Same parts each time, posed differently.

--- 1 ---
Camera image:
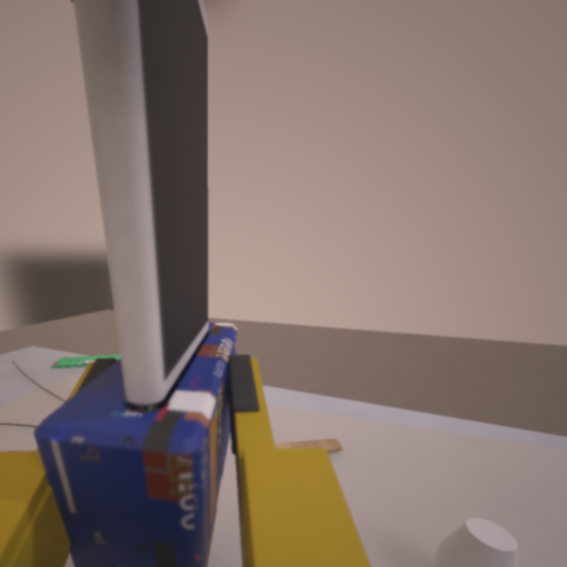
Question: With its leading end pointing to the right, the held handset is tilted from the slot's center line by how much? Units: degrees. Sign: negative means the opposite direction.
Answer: 0

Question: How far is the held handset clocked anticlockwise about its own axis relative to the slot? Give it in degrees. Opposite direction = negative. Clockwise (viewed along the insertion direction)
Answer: 0

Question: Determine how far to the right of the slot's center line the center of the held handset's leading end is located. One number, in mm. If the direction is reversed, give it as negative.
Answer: 0
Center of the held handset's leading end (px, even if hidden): (179, 356)
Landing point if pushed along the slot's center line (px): (179, 356)

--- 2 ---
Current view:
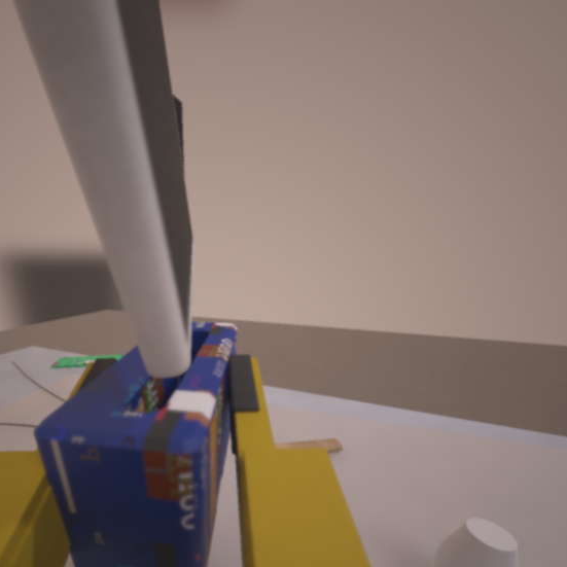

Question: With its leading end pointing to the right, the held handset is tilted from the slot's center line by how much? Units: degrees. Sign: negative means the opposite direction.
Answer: 8

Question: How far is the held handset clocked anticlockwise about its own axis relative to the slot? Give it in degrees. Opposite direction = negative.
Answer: 10

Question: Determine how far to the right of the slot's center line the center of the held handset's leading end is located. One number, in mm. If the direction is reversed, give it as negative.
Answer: 0
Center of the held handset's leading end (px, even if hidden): (178, 294)
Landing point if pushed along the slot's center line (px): (181, 363)

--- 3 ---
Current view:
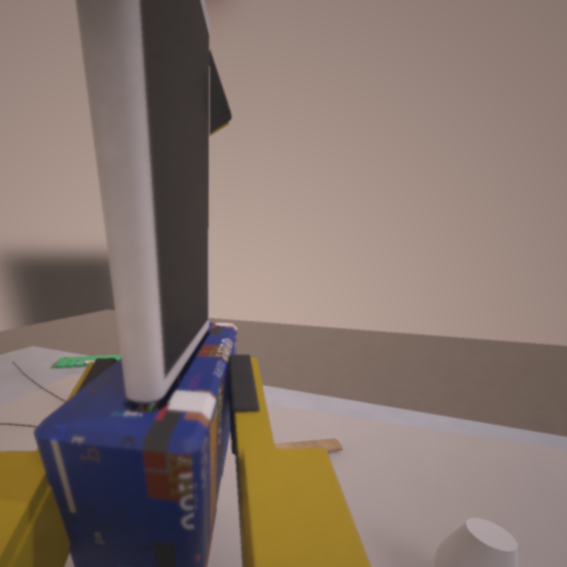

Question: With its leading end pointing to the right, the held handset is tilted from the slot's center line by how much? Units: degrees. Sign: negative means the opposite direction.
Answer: 0

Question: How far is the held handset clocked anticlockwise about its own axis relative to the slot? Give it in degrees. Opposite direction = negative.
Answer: 0

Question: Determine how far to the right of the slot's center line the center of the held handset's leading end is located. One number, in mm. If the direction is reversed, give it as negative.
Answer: 0
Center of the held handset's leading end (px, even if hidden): (179, 354)
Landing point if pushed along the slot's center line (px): (179, 356)

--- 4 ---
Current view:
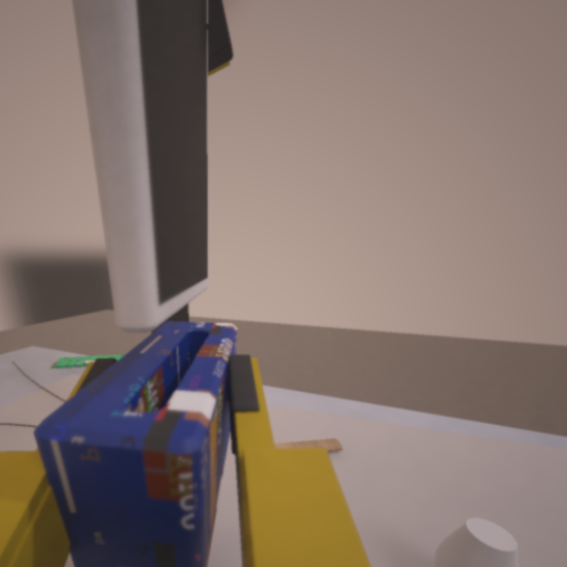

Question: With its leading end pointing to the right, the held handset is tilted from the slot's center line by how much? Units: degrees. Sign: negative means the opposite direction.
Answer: 0

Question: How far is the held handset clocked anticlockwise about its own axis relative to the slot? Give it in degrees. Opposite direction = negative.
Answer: 0

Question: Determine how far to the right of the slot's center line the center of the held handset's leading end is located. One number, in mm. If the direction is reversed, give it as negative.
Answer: 0
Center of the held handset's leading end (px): (177, 303)
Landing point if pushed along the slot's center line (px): (179, 356)

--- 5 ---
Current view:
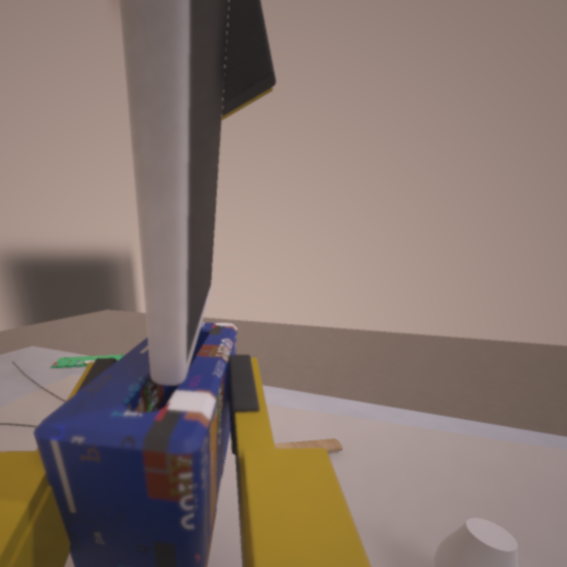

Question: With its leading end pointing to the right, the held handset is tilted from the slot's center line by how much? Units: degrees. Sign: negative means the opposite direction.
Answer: -2

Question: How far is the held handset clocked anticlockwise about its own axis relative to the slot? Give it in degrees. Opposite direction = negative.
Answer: 3

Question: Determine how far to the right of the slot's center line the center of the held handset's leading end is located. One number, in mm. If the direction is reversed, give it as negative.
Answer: 3
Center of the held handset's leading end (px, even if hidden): (188, 326)
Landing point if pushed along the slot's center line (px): (189, 348)

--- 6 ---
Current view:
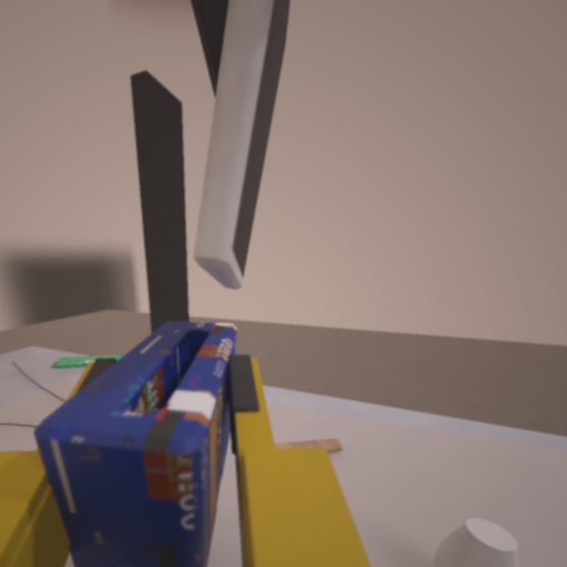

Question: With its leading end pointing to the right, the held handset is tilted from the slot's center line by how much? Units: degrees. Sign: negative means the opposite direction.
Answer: -10

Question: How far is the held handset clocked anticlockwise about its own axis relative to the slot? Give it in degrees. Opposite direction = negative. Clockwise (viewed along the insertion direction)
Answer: -1

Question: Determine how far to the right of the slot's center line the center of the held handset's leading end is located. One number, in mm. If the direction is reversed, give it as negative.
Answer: 16
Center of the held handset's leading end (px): (224, 280)
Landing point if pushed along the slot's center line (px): (222, 342)

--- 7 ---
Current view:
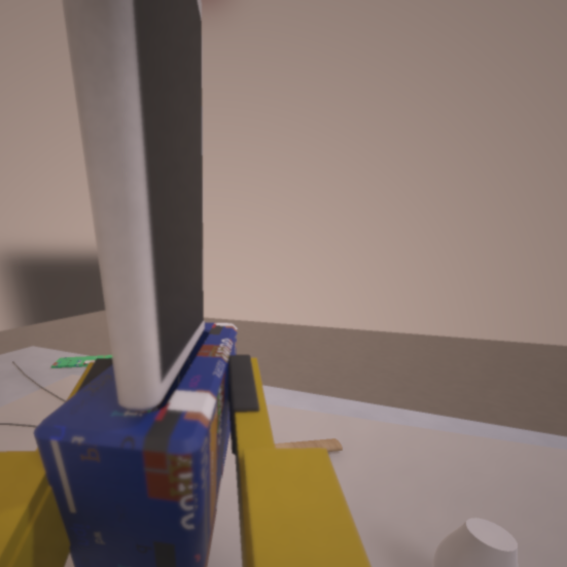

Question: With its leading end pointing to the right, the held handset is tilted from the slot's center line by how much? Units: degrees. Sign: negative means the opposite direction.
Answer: 0

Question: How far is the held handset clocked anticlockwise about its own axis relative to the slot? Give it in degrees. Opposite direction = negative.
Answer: 2

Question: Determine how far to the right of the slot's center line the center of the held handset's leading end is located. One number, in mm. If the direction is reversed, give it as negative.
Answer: -2
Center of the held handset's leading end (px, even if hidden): (175, 356)
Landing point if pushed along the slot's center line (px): (175, 363)

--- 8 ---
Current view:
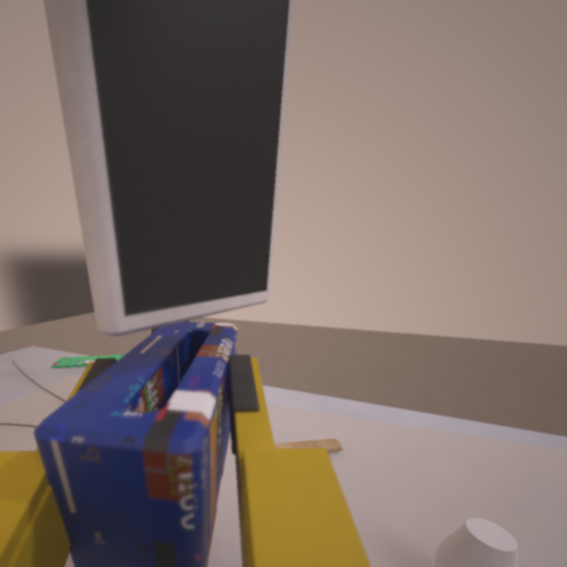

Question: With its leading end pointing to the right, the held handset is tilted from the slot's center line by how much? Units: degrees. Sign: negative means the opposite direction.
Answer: 0

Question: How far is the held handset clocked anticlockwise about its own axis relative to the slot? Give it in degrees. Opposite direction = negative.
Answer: -35

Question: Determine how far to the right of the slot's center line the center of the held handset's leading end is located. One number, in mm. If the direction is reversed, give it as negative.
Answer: 8
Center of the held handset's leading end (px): (201, 314)
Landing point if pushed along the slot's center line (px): (202, 353)
